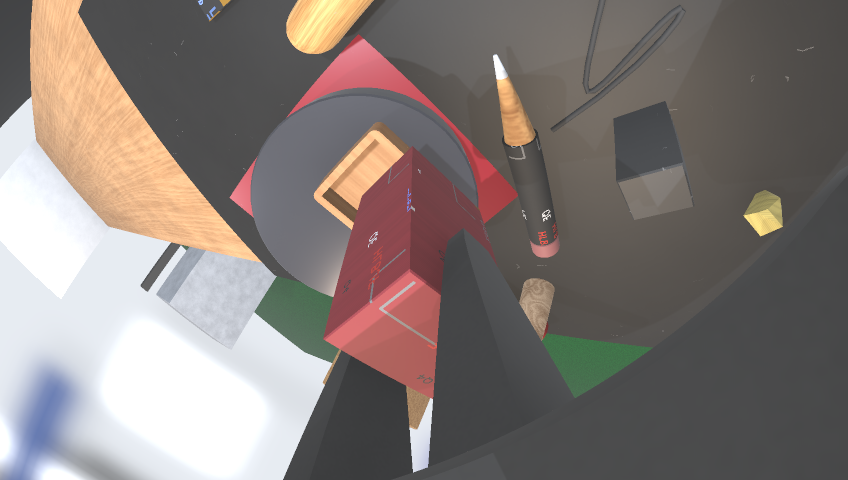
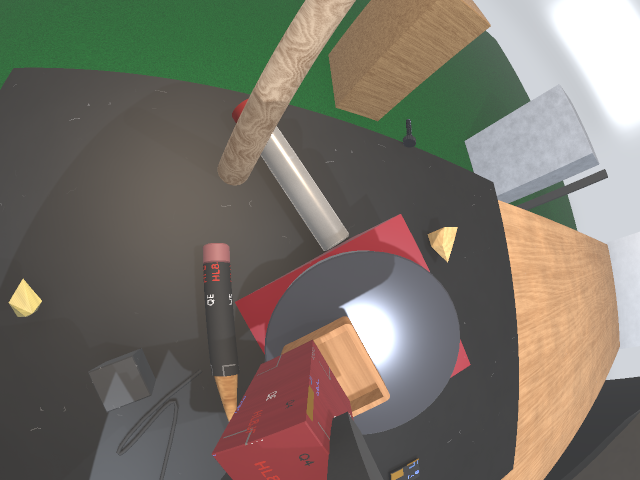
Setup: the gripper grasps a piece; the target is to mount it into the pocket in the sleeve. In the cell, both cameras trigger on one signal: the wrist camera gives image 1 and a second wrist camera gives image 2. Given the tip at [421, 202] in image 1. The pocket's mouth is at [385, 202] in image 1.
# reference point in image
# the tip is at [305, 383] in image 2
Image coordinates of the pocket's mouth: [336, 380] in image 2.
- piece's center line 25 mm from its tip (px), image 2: [303, 407]
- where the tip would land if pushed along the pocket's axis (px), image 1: [421, 195]
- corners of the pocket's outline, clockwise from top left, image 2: [285, 360], [346, 330], [383, 396], [326, 423]
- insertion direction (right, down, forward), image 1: [-0.01, -0.51, 0.86]
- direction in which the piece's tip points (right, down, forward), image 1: [-0.02, -0.54, 0.84]
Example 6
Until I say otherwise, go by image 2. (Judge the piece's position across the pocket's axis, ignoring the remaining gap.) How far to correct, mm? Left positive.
-15 mm
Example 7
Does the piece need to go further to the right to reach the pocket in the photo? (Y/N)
Y
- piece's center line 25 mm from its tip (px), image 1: [422, 235]
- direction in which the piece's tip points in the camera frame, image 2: [0.00, 0.05, 1.00]
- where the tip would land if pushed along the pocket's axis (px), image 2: [306, 378]
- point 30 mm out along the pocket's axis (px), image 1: [378, 239]
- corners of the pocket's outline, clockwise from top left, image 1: [375, 138], [450, 209], [395, 256], [321, 196]
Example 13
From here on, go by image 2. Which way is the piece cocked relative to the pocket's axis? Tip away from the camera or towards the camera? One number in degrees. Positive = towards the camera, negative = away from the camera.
-2
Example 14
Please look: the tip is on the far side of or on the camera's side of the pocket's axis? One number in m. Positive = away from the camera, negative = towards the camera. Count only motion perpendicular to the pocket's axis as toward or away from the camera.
-0.001
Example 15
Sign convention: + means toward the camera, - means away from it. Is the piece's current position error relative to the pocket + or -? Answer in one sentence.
The error is +.
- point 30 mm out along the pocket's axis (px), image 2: [339, 410]
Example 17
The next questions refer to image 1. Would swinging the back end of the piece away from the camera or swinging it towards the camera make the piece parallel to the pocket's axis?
towards
